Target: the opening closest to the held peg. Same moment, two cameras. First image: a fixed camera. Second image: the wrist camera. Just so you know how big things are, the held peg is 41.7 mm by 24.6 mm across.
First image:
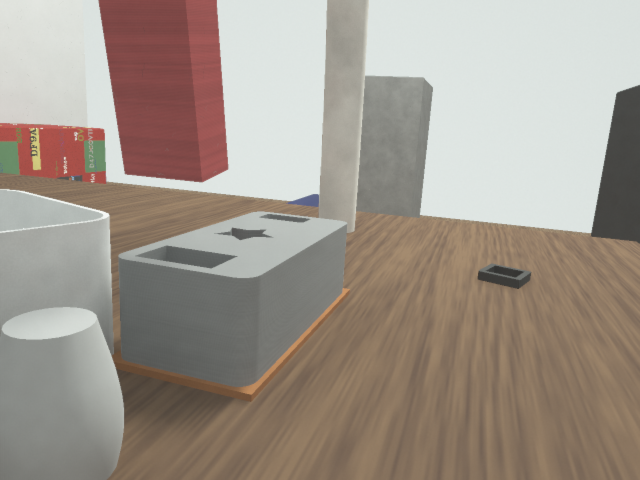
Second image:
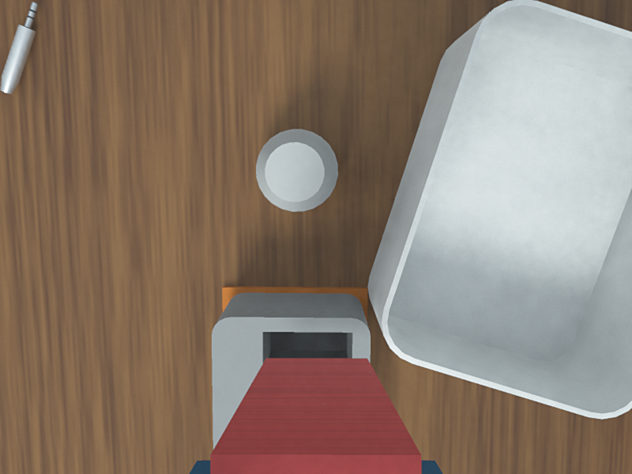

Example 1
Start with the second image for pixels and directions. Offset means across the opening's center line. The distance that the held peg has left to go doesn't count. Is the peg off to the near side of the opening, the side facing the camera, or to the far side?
near

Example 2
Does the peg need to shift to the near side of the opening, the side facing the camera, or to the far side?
far

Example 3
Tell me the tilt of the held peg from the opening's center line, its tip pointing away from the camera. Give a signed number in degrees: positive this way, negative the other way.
10

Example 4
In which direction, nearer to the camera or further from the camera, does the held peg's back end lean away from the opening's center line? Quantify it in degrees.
nearer, 10°
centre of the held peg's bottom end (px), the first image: (177, 171)
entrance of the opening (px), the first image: (187, 256)
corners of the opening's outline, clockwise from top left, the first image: (134, 256), (166, 245), (237, 256), (211, 268)
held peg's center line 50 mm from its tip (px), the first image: (165, 62)
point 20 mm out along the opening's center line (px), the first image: (187, 216)
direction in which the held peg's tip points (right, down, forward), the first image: [-0.01, 0.92, 0.38]
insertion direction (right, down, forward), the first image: [-0.06, 0.97, 0.22]
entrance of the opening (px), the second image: (307, 358)
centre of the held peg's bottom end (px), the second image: (316, 388)
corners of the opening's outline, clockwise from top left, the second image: (262, 331), (352, 332), (351, 384), (262, 383)
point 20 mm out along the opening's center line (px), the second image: (306, 372)
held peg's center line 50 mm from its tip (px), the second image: (316, 417)
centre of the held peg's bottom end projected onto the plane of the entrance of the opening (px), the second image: (316, 355)
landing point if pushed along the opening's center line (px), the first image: (178, 255)
